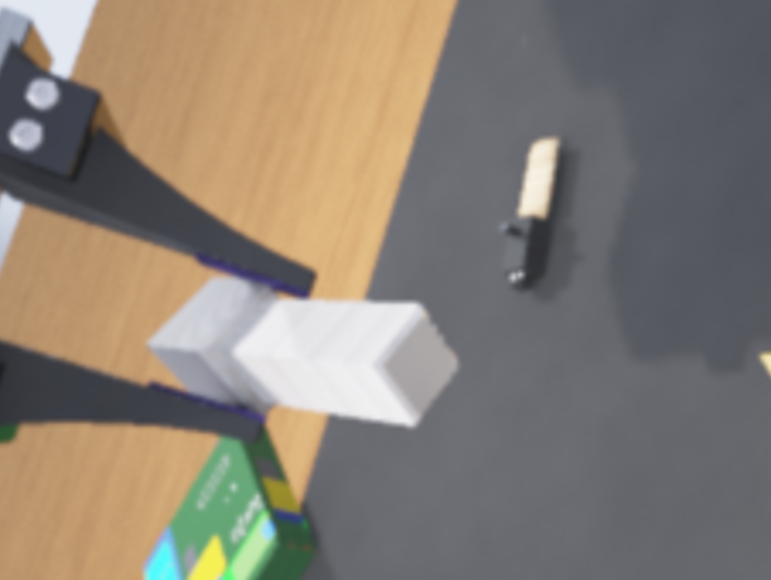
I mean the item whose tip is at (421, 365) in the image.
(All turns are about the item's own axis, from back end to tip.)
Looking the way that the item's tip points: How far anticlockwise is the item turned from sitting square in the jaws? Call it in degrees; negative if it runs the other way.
28

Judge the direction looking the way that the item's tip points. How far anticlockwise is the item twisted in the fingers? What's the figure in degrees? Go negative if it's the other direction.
28

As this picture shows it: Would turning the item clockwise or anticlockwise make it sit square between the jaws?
Anticlockwise
